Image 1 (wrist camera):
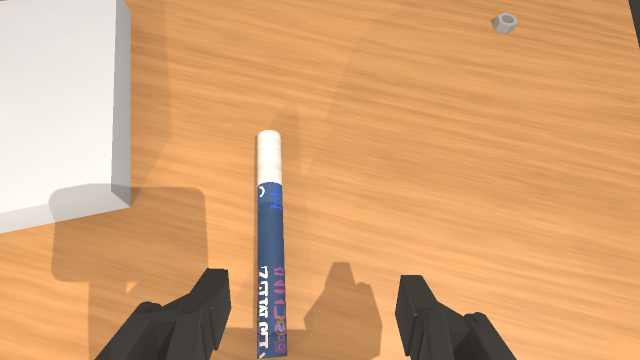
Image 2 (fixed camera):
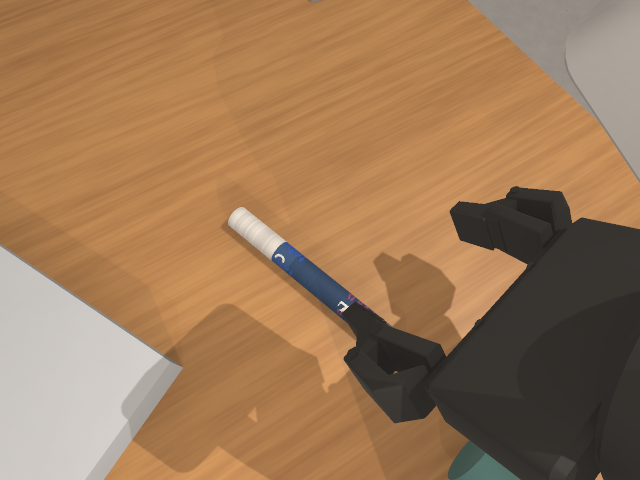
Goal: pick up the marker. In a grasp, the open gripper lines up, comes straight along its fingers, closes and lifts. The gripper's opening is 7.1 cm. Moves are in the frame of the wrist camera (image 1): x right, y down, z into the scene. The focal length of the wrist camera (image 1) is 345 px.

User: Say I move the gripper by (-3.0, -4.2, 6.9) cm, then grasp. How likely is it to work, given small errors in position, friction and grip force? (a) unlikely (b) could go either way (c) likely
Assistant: b

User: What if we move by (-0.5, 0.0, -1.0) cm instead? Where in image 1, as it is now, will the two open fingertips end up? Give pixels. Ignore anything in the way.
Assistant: (210, 296) and (390, 302)

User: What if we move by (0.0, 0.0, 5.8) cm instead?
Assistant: (255, 258) and (375, 262)
